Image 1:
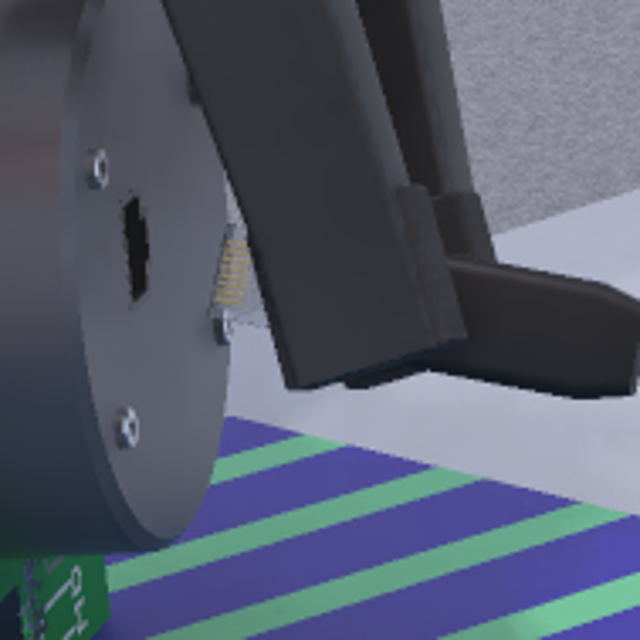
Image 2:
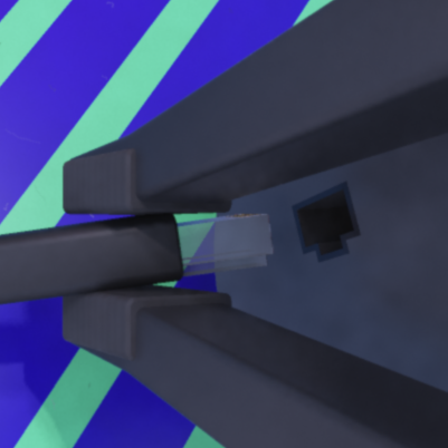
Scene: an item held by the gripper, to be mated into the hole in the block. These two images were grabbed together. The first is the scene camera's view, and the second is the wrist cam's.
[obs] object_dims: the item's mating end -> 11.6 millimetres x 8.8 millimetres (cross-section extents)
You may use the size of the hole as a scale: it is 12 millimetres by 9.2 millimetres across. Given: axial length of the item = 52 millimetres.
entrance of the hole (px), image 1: (135, 248)
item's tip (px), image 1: (221, 269)
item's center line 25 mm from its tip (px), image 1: (421, 308)
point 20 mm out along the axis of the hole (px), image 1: (295, 238)
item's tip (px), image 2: (258, 232)
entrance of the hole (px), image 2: (323, 219)
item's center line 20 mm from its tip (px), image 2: (142, 248)
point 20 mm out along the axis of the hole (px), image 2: (216, 227)
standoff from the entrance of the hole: 10.2 mm
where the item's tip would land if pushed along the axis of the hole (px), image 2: (311, 228)
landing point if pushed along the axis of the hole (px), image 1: (139, 274)

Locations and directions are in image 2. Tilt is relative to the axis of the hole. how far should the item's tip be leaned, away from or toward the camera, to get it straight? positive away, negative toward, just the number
+14.3°

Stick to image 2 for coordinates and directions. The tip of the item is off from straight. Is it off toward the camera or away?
toward

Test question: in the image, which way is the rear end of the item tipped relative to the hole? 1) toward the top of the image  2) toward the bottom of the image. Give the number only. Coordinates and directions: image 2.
2

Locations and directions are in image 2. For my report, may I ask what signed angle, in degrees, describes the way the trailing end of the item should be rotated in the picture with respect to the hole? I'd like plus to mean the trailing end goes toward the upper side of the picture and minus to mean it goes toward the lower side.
+3.6°

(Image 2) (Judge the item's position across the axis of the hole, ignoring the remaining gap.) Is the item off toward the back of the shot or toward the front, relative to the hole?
Toward the back

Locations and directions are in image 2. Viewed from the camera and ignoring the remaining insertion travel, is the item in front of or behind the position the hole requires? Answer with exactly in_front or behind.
behind

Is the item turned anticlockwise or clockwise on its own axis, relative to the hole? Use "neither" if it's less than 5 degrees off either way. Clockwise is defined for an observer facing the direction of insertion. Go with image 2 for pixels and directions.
clockwise

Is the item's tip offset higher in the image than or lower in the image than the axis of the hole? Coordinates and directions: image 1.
lower

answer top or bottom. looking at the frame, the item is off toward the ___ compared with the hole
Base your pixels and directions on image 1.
bottom

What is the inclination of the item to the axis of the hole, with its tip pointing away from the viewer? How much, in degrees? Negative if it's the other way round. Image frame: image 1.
-3.8
